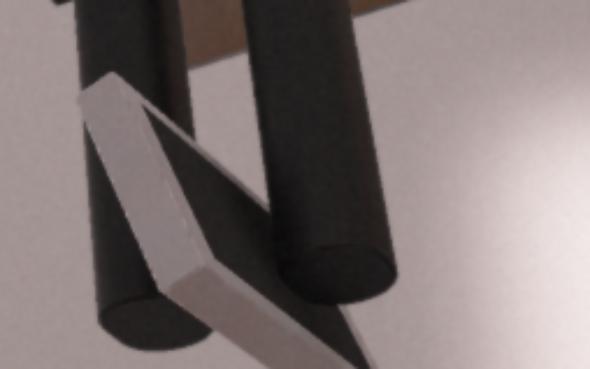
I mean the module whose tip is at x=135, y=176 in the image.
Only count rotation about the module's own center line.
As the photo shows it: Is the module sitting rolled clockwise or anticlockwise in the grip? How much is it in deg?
Anticlockwise, 18 degrees
